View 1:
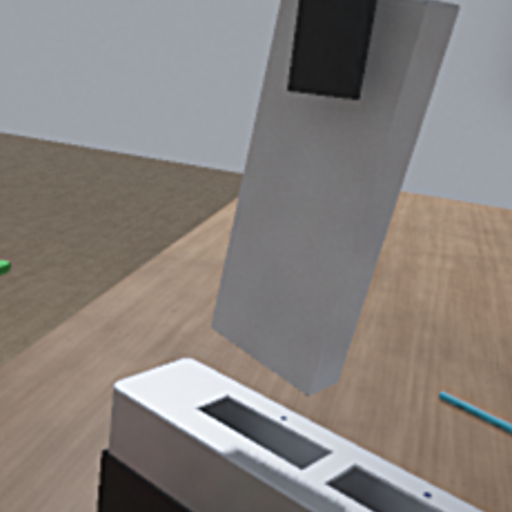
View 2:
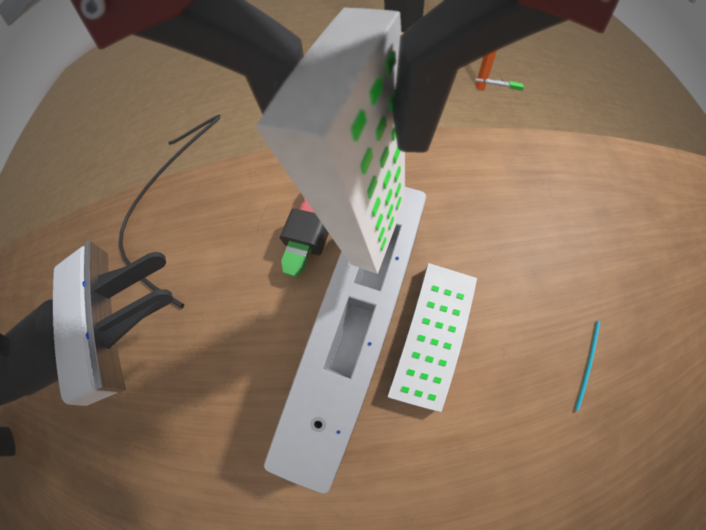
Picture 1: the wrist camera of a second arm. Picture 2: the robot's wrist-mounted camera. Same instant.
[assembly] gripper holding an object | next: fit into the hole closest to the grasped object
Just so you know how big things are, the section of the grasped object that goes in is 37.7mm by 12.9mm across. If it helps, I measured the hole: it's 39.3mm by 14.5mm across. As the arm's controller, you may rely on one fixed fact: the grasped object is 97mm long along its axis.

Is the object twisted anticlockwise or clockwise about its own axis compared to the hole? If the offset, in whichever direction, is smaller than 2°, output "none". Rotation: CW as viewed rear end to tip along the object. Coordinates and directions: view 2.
Clockwise

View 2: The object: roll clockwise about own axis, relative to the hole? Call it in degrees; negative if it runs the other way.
3

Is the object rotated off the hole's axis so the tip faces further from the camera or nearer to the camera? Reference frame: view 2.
Further

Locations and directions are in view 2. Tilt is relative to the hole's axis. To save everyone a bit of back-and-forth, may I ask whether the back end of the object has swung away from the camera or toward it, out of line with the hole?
Toward

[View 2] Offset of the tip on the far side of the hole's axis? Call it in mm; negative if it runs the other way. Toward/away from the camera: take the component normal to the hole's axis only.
0.8

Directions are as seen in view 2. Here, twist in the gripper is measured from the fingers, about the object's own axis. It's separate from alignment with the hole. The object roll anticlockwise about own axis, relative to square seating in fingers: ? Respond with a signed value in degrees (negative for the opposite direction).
-22

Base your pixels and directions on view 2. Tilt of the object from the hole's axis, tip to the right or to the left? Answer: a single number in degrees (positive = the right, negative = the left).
5

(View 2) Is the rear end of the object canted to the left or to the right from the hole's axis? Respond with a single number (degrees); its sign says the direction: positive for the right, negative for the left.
-5
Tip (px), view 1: (271, 355)
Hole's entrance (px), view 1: (261, 429)
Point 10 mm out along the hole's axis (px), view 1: (266, 399)
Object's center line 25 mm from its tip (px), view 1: (292, 277)
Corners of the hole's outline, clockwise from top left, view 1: (196, 408), (227, 395), (331, 451), (301, 469)
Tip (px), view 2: (378, 232)
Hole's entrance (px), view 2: (378, 252)
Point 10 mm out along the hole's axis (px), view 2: (378, 245)
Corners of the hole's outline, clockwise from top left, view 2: (376, 218), (400, 225), (380, 290), (353, 282)
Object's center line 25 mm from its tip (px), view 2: (373, 210)
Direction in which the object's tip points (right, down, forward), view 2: [0.15, 0.23, 0.96]
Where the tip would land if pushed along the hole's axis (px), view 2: (377, 251)
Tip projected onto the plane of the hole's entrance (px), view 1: (259, 428)
